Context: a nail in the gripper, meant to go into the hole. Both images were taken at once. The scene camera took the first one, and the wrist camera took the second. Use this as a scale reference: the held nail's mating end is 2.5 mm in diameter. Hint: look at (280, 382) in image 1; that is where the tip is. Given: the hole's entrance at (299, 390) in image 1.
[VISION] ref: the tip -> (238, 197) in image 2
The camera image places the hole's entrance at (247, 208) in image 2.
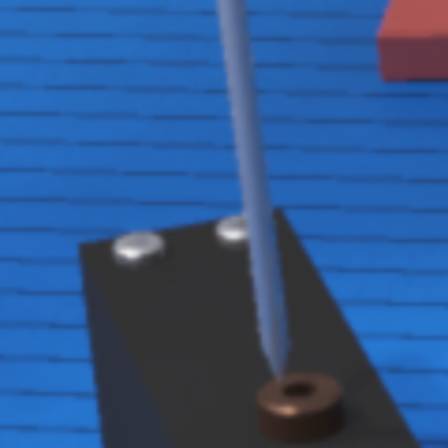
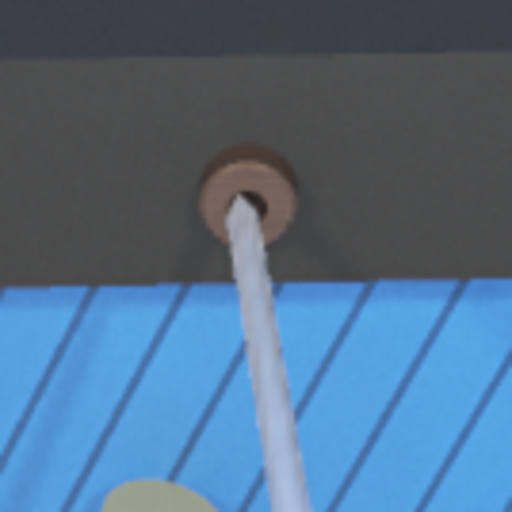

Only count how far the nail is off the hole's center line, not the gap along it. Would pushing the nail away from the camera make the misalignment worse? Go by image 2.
No
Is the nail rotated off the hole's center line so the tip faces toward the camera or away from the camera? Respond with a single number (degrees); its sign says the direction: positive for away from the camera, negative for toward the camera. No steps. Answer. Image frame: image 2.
0.8
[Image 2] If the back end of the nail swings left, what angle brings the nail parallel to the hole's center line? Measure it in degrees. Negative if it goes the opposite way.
6.3
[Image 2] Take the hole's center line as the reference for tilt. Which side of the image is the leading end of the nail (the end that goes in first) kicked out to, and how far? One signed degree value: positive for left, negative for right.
6.3°
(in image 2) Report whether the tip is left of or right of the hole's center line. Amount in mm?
left, 0.8 mm
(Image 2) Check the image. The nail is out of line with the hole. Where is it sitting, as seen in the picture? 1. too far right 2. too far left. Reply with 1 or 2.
2
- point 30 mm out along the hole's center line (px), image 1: (270, 95)
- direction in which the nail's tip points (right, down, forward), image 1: [0.09, 0.93, 0.36]
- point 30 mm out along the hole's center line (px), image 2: (236, 422)
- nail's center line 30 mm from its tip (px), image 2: (274, 407)
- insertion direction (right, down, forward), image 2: [-0.01, -0.29, 0.96]
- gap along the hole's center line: 1.4 mm
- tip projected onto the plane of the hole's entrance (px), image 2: (239, 188)
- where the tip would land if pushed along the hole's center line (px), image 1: (281, 396)
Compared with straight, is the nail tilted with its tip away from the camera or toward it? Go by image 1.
It's tilted with its tip toward the camera.
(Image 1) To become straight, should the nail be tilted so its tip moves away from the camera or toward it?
It should be tilted so its tip moves away from the camera.
